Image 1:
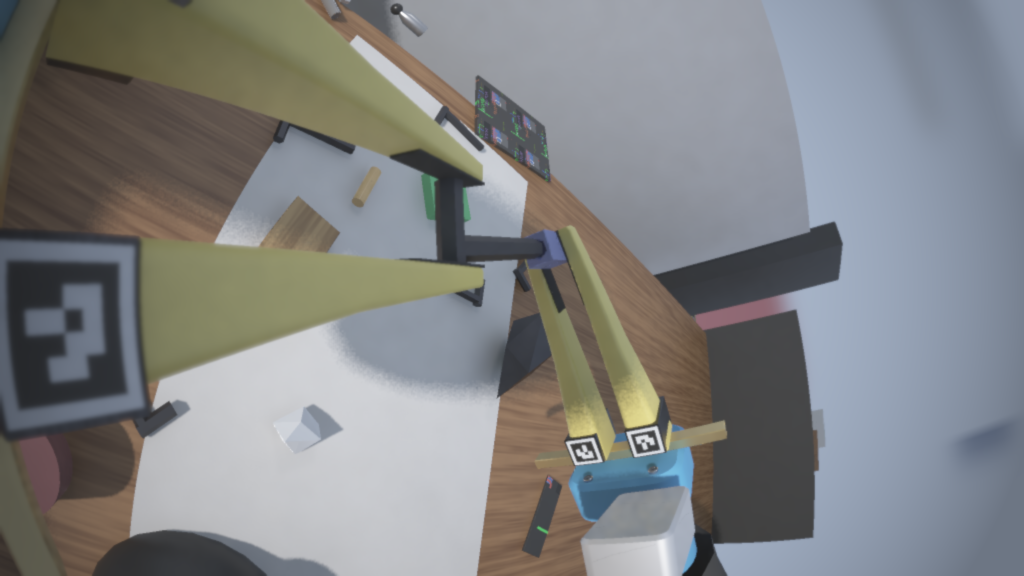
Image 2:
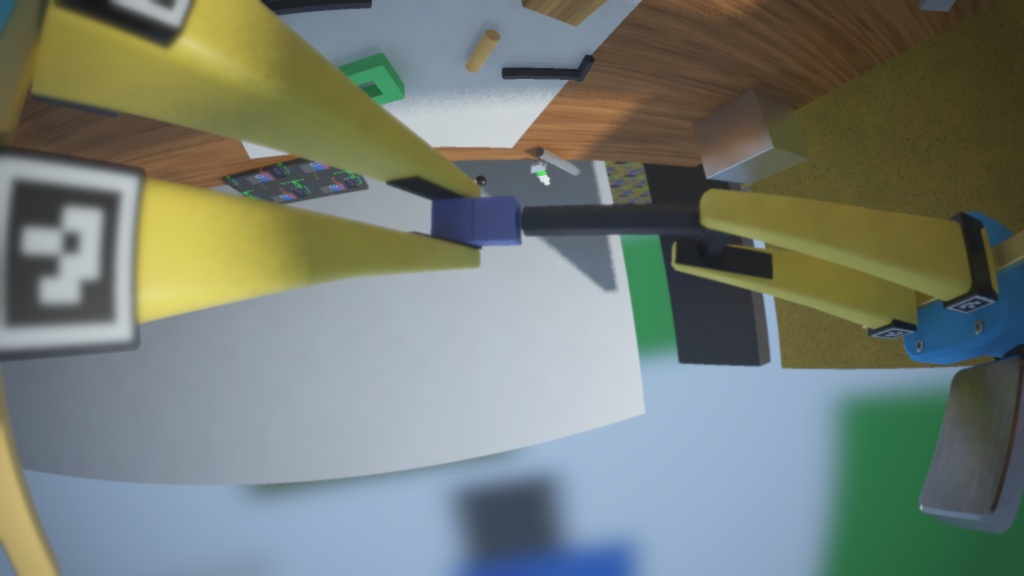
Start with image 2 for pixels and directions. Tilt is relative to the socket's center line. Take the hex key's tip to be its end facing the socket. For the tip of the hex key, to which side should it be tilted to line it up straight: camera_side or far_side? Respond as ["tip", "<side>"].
["tip", "camera_side"]
